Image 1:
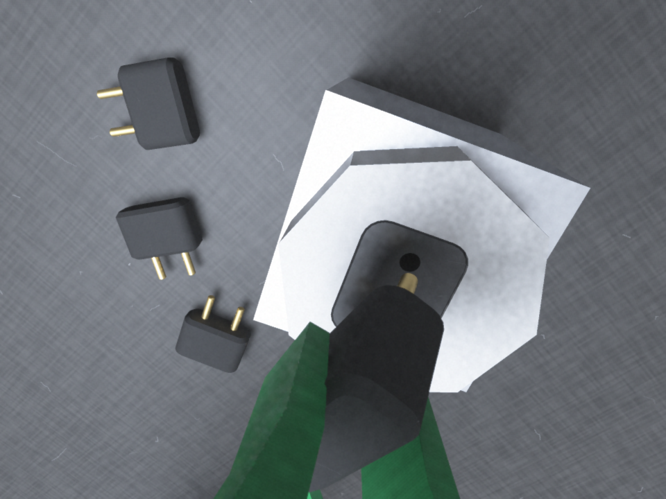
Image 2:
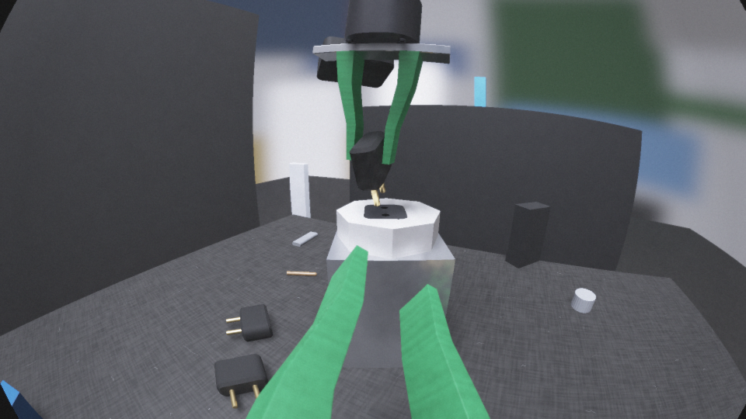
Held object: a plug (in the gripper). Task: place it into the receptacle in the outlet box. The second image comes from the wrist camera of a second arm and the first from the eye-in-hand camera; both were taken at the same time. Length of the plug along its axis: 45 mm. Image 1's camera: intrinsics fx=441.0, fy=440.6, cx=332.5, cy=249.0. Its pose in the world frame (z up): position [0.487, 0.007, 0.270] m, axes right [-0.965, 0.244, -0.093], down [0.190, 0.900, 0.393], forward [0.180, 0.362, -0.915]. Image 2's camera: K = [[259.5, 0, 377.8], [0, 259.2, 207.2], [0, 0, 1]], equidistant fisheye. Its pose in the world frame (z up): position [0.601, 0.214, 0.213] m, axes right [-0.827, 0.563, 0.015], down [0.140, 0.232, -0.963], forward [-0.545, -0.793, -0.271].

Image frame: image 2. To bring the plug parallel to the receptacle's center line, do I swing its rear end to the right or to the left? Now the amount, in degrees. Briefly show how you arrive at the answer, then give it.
Tip at (380, 198)
30 mm back along its center line: (372, 160)
If it were straight, that would be at (381, 157)
The difference has a component of 8.2 px to the left
At about 1.45 px/mm, that's 8.2 / 1.45 = 5.7 mm
Its rear end leans asin(5.7 / 30) = 11° that way, so its tip points to the right
So: Right, 11 degrees
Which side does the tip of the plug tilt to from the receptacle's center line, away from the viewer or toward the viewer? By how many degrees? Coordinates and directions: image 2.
Away, 15 degrees
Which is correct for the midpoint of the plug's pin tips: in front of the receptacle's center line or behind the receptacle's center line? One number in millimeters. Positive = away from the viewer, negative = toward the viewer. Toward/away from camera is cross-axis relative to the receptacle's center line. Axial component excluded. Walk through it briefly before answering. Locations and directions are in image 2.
Image 2: tip at (380, 198), receptacle at (384, 211)
Image 1: tip at (387, 299), receptacle at (396, 290)
Let g be the gap along the axis, d the offset away from image 2's camera, and s the offset to the right in image 2
s ≈ -3.5 mm
In image 2 it looks 9.3 mm out along the axis: 0.96 g + 0.28 d = 9.3
In image 1 it looks 2.1 mm out along the axis: 0.48 g - 0.77 d + 0.42 s = 2.1
Solving: g = 9.3 mm, d = 1.2 mm
So: +1.2
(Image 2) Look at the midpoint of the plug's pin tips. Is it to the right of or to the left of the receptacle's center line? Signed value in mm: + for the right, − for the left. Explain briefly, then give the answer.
Tip at (380, 198), receptacle at (384, 211)
Gap along the axis ≈ 9.4 mm
Pushed straight in, it lands at (380, 210)
Its miss has a component of 4.8 px to the left
Scale that way ≈ 1.36 px/mm
Offset = 4.8 / 1.36 = 3.5 mm
So: -3.5
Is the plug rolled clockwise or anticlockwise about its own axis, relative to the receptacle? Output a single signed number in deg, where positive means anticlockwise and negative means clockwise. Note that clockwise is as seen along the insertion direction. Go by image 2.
-16
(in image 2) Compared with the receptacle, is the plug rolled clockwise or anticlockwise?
Clockwise
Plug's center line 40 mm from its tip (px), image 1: (333, 426)
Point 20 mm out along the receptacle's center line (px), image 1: (399, 330)
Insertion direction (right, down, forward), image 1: [0.09, -0.39, 0.91]
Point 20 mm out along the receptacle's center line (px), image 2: (385, 184)
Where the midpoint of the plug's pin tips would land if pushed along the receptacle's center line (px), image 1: (386, 283)
